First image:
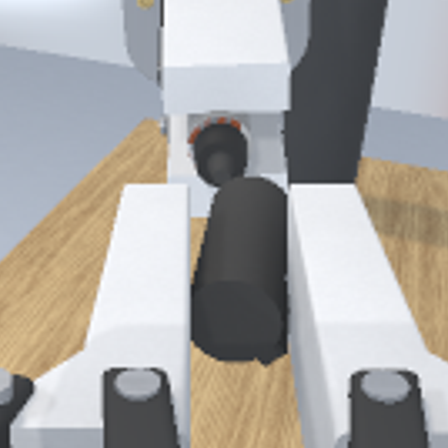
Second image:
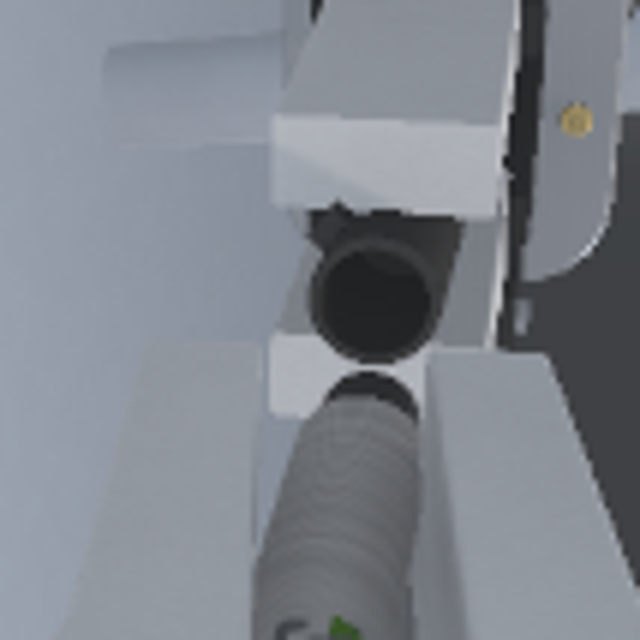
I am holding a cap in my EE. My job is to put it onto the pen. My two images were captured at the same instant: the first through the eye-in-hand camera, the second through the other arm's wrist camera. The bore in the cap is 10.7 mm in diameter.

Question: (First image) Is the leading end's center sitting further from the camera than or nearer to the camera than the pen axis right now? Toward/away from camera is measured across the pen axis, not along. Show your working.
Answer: The first image: leading end at [251, 210], pen at [221, 176]
The second image: leading end at [374, 302], pen at [376, 391]
Let g be the gap along the axis, d the offset away from the first image's camera, and s the offset to the right in the first image
s ≈ 4.4 mm
In the first image it looks 5.7 mm out along the axis: 0.43 g + 0.9 d - 0.03 s = 5.7
In the second image it looks 8.2 mm out along the axis: 0.46 g - 0.08 d + 0.88 s = 8.2
Solving: g = 9.7 mm, d = 1.8 mm
So: Further

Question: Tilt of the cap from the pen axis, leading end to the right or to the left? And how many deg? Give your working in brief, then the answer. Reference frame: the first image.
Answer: Leading end at [251, 210]
30 mm back along its center line: [234, 310]
If it were straight, that would be at [262, 312]
The difference has a component of 27.8 px to the left
At about 7.43 px/mm, that's 27.8 / 7.43 = 3.7 mm
Its rear end leans asin(3.7 / 30) = 7° that way, so its leading end points to the right
So: 7° right

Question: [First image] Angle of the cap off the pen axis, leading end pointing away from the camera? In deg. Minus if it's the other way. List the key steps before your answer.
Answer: If it were straight, the cap would be seen about 27° from end-on
It's seen about 27° from end-on
Its rear end leans 27 - 27 = 0°
So: 0
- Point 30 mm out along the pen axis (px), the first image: [227, 266]
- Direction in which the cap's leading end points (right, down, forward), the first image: [0.19, -0.42, 0.89]
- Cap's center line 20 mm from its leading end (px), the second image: [395, 248]
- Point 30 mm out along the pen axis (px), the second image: [407, 265]
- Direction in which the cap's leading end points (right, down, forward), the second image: [-0.23, 0.29, -0.93]
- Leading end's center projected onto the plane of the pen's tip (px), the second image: [362, 346]
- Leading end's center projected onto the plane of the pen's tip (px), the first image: [248, 184]

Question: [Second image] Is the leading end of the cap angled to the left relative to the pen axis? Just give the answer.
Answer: Yes

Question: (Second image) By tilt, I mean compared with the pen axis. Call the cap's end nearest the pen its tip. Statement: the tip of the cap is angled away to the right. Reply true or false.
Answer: false

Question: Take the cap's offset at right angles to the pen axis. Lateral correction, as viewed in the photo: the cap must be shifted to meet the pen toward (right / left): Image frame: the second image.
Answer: Right

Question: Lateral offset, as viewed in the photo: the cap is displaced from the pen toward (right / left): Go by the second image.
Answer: Left
